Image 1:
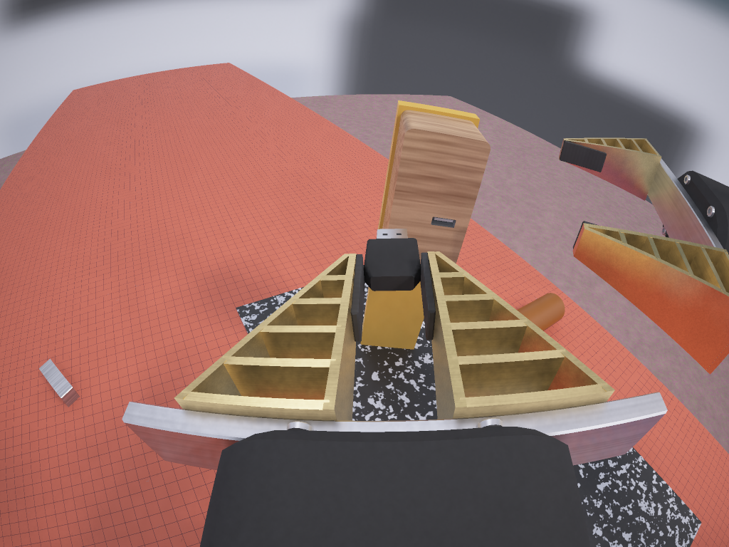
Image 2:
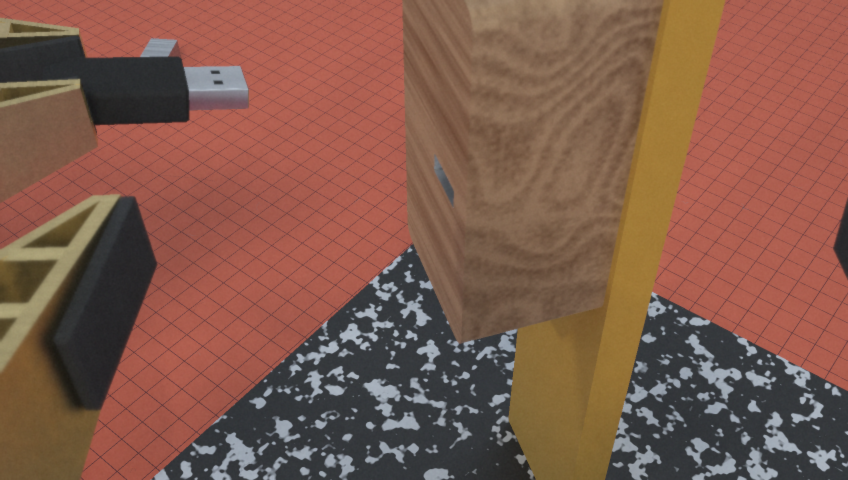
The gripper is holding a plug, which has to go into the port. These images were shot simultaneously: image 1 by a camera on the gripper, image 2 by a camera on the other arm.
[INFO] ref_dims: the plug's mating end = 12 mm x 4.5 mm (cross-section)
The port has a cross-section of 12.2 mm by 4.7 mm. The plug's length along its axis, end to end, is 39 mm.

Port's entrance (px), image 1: (443, 222)
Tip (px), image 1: (392, 233)
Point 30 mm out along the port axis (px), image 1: (452, 258)
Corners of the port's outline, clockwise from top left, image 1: (432, 216), (456, 220), (454, 227), (430, 224)
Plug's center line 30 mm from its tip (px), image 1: (392, 270)
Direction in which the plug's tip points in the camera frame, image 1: [0.05, -0.50, 0.87]
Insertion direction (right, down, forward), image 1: [0.03, -0.63, 0.77]
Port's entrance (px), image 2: (443, 180)
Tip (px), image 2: (245, 86)
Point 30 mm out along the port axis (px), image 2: (298, 211)
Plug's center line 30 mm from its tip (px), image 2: (91, 90)
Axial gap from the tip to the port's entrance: 33.8 mm
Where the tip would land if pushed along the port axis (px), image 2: (401, 58)
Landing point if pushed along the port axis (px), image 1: (390, 195)
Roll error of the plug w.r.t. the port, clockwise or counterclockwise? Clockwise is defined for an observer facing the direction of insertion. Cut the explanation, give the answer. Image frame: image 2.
Counterclockwise
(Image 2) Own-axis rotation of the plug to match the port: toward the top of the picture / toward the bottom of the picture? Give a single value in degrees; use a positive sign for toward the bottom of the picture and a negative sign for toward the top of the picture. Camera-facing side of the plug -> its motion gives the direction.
+10
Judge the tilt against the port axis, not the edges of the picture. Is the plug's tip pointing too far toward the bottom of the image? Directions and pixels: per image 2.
Yes
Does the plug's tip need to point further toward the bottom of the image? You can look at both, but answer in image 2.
No
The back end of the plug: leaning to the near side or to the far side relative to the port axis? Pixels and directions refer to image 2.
Near side
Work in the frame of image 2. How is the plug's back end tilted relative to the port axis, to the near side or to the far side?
Near side
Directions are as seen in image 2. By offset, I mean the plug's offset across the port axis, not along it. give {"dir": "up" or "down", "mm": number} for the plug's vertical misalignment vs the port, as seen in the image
{"dir": "up", "mm": 26.4}
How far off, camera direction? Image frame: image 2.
15.5 mm too far from the camera.
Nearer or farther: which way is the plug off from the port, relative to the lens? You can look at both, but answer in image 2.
Farther
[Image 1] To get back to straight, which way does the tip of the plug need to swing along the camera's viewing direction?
Toward the camera
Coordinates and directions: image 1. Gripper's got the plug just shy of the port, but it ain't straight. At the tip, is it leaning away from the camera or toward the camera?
Away
